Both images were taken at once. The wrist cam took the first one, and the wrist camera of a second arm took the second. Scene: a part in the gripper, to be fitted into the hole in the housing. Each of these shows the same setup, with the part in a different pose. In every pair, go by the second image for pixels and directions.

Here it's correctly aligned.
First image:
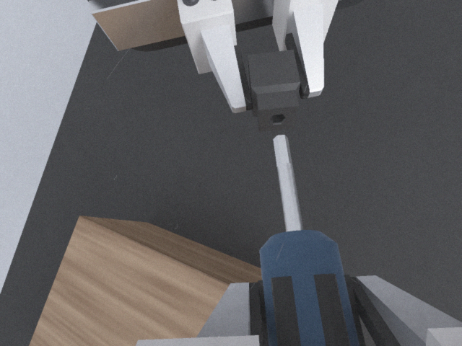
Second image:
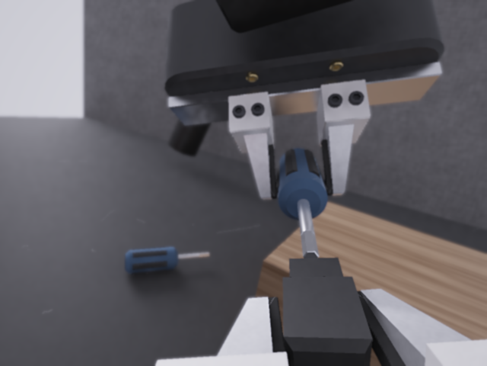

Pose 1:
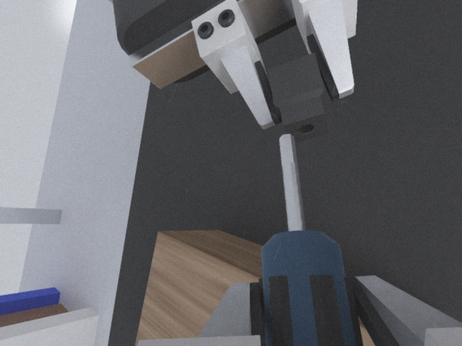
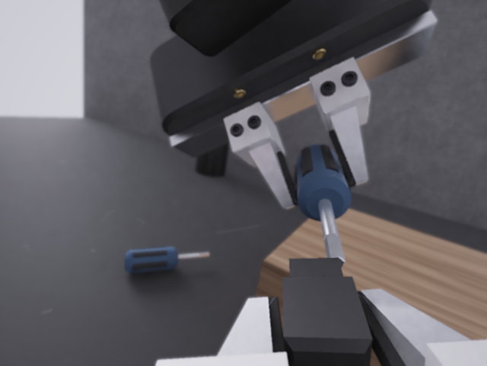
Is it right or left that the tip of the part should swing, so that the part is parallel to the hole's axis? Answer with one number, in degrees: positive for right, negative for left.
2

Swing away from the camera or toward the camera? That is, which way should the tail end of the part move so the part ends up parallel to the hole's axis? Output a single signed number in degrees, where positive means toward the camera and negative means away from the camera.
0

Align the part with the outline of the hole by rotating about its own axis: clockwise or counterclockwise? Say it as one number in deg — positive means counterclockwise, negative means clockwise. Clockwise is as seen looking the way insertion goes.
12
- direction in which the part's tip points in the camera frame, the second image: [-0.16, 0.44, -0.88]

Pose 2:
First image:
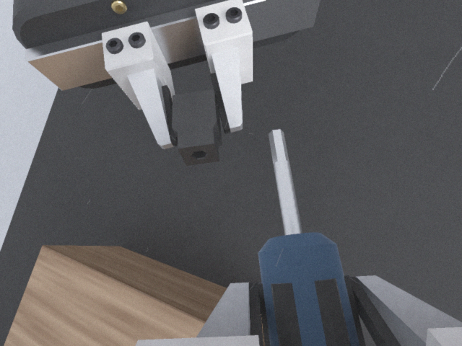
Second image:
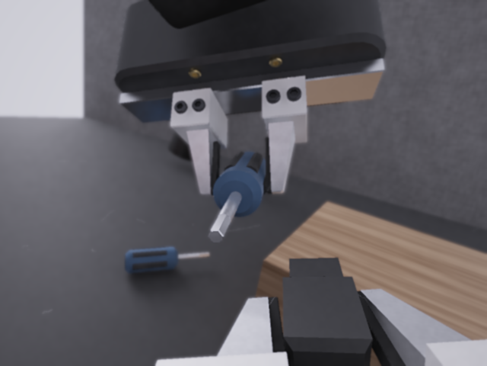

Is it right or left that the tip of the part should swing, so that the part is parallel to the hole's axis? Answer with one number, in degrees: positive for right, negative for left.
2

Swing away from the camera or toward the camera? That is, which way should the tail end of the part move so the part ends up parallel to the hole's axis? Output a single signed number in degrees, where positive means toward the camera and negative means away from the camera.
8

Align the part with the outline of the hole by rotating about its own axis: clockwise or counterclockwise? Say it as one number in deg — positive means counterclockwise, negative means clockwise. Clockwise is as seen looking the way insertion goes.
0
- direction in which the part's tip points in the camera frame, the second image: [-0.15, 0.30, -0.94]

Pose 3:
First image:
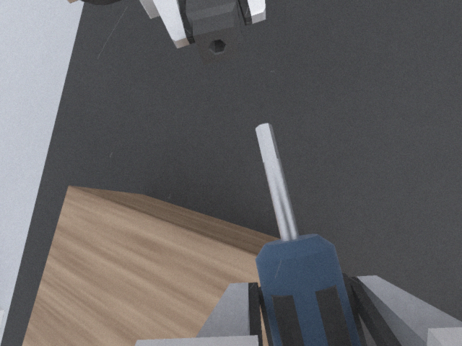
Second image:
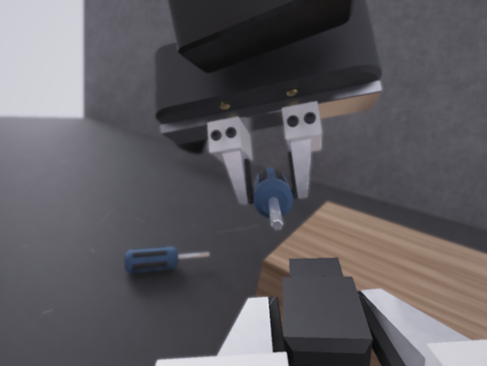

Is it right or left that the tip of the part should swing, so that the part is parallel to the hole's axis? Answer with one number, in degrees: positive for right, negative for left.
-5

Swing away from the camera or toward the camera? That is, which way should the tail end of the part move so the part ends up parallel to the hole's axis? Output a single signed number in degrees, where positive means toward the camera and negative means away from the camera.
12

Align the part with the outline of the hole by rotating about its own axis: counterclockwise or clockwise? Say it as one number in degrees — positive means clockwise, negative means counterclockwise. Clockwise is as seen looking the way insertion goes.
-5
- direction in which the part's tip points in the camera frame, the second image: [-0.06, 0.22, -0.97]

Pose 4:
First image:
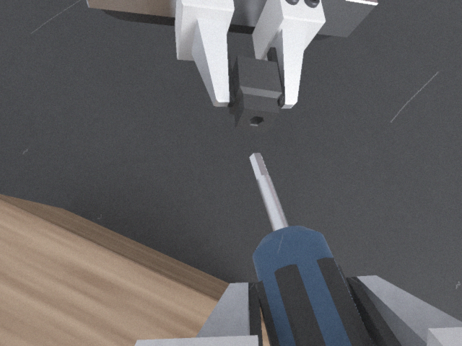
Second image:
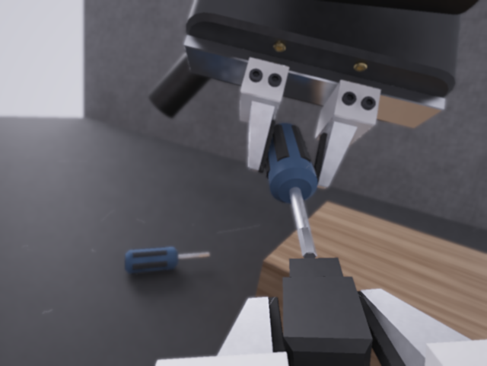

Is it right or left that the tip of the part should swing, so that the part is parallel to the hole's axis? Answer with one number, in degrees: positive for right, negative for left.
-4

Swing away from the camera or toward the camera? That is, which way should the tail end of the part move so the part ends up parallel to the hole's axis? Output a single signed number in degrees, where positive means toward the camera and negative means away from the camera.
-15

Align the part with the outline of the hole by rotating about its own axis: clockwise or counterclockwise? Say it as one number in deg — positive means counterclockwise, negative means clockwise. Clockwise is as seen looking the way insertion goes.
-5
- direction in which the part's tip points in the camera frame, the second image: [0.01, 0.63, -0.77]

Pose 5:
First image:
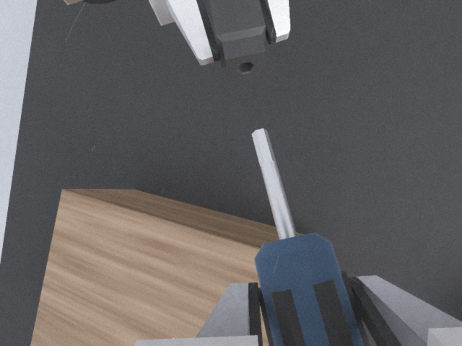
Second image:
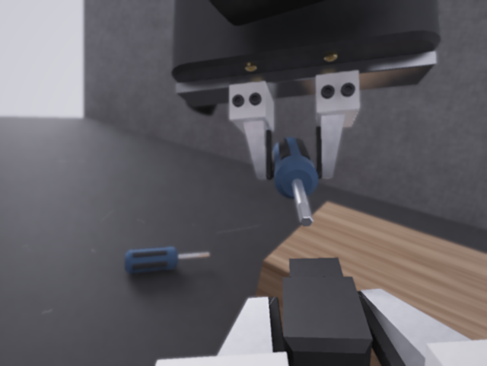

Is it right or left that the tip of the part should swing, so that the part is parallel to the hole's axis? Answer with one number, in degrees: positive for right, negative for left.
-3

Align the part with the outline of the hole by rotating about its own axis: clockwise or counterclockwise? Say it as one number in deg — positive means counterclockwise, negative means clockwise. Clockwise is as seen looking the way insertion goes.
0
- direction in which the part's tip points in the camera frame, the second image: [-0.07, 0.42, -0.90]
